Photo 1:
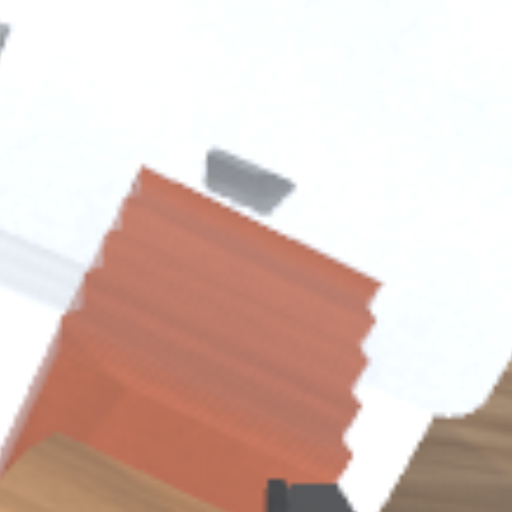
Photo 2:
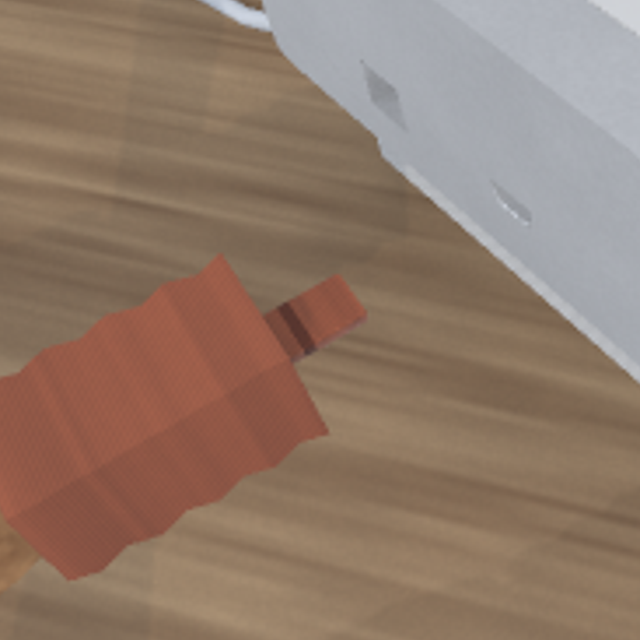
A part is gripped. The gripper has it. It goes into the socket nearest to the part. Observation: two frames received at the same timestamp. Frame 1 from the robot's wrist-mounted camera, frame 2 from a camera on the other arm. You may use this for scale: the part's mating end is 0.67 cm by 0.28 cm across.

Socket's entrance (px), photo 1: (244, 184)
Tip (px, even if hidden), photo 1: (229, 275)
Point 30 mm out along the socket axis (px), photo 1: (264, 337)
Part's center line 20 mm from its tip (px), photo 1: (188, 390)
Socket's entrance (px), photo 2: (511, 204)
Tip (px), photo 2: (355, 298)
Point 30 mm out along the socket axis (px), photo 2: (289, 360)
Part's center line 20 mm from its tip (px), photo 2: (184, 396)
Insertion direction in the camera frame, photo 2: [0.72, -0.56, 0.40]
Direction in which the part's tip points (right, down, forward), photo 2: [0.81, -0.50, 0.29]
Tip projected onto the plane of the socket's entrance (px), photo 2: (501, 197)
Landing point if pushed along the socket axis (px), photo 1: (219, 178)

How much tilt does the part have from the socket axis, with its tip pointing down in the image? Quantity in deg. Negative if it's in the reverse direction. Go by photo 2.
5

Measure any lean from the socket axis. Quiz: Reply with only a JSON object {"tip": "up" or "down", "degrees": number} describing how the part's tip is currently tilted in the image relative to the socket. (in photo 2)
{"tip": "down", "degrees": 5}

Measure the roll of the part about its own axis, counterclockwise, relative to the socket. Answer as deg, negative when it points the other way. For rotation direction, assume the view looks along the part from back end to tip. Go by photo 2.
0

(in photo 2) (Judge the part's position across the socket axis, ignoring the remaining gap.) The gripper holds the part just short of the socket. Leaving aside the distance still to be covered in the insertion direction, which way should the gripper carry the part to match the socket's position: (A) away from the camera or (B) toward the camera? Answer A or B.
B

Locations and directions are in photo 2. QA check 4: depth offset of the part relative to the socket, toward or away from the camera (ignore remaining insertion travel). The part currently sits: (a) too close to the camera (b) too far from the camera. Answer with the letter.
b

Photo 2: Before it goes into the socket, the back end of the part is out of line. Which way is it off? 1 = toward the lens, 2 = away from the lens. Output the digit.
2

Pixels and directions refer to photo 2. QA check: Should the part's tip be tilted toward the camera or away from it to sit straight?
The tip should be tilted 7° away from the camera.

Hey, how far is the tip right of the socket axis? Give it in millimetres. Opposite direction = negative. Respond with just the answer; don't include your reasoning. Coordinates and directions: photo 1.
-1.8

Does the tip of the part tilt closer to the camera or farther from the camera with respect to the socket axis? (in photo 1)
Farther

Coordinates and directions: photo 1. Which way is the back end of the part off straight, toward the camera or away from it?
Toward the camera, by 2°.
